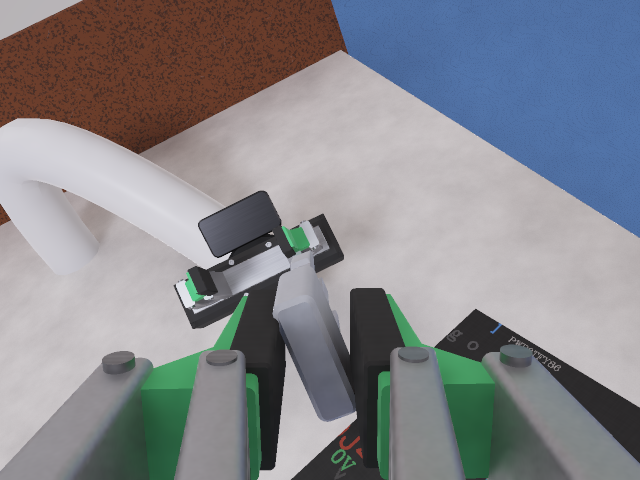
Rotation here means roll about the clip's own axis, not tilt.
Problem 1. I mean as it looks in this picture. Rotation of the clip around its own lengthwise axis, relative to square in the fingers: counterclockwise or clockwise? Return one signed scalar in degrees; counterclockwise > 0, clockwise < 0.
20.9
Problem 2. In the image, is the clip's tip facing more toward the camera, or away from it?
Away
